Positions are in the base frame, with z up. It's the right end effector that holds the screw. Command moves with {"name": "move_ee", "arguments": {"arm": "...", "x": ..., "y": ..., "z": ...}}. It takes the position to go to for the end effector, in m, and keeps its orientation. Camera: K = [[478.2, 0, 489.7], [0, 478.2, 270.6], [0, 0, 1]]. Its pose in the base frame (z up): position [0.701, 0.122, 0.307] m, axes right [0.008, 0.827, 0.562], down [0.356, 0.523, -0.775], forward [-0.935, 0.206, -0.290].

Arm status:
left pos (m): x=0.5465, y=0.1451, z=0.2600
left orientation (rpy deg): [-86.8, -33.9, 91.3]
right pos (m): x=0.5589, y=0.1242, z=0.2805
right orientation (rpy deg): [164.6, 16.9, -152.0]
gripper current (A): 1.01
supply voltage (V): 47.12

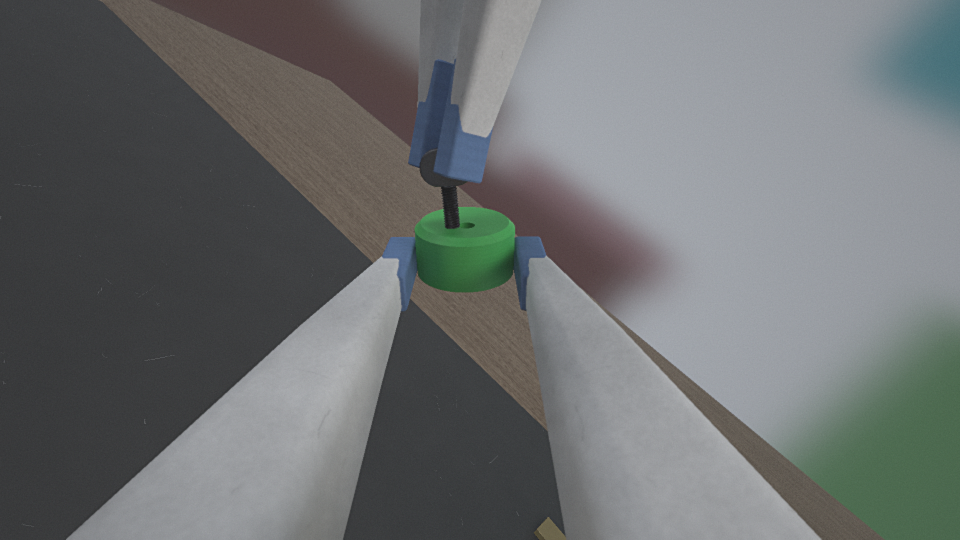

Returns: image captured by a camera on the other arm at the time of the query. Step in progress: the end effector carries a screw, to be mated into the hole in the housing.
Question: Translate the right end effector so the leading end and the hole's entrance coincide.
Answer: {"name": "move_ee", "arguments": {"arm": "right", "x": 0.5560, "y": 0.1279, "z": 0.2826}}
